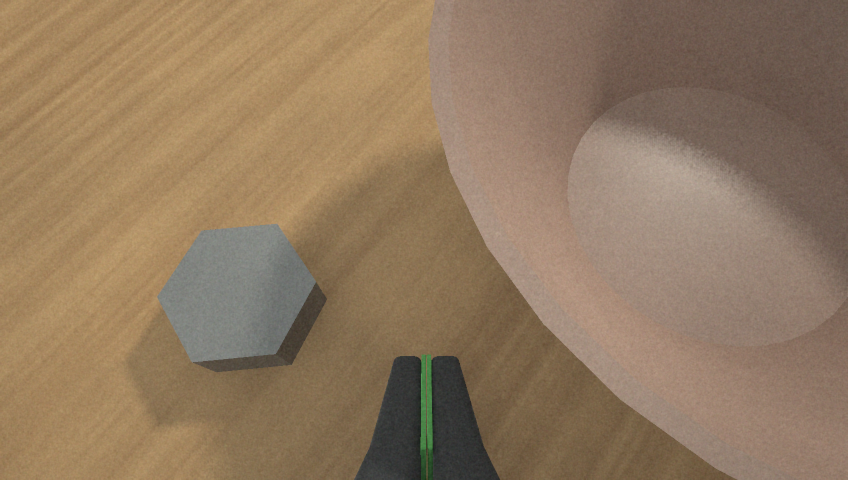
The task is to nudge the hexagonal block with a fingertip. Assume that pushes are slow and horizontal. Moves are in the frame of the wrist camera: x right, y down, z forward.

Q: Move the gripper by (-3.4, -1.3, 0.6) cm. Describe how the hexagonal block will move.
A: It slides along with almost no turn.

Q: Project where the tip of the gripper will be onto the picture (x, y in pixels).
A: (285, 319)

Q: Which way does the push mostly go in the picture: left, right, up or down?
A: left

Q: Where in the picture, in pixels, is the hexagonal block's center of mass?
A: (246, 298)
